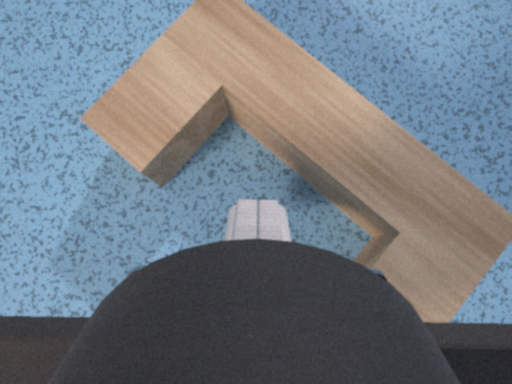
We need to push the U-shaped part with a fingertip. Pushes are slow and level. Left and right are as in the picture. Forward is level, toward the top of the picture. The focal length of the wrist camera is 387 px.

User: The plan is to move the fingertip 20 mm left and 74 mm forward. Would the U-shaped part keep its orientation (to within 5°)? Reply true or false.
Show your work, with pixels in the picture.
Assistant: The push goes from (257, 220) to (203, 14).
In the picture, it goes mostly up.
The center of mass is at (305, 164). Projected to the push's height, it's at (307, 160).
The push's line passes left of the center of mass.
Pushing up, left of the center of mass, turns it clockwise.
Answer: false
